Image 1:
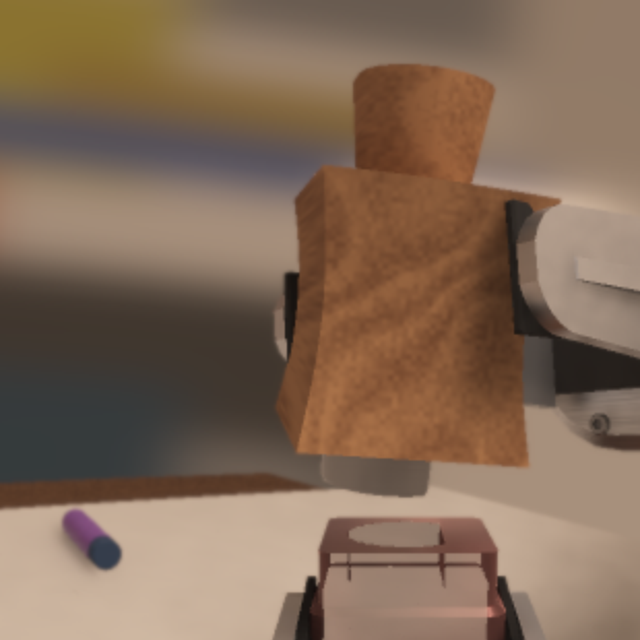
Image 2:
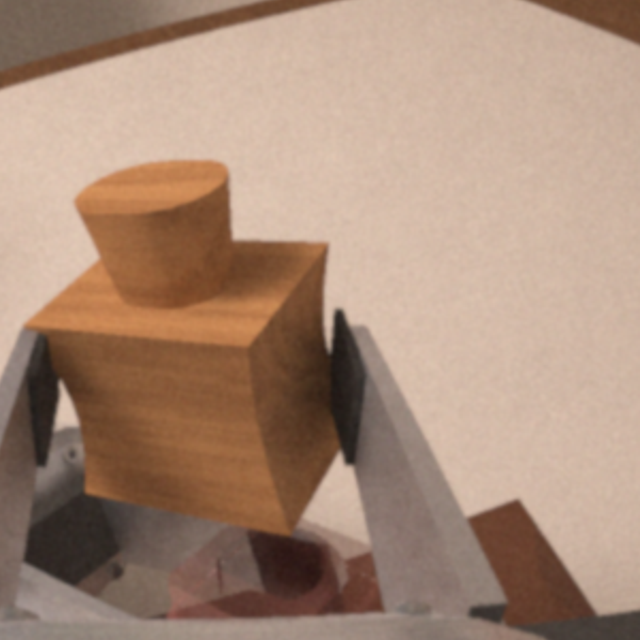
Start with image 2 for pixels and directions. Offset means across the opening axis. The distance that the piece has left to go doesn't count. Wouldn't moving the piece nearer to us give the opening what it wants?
Yes

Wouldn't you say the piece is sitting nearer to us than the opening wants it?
No

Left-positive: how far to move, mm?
-6 mm

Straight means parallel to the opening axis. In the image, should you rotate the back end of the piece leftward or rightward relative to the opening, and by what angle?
Rightward, 6°

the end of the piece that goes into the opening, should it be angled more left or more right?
left

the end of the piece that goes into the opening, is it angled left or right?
right

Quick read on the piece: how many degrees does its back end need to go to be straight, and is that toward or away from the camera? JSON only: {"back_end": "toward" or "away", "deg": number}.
{"back_end": "away", "deg": 2}

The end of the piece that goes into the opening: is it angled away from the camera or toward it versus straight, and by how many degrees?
Away from the camera, 2°

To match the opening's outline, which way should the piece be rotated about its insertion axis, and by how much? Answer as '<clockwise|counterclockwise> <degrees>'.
clockwise 11

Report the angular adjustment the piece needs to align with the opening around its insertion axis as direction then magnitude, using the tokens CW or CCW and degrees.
CW 11
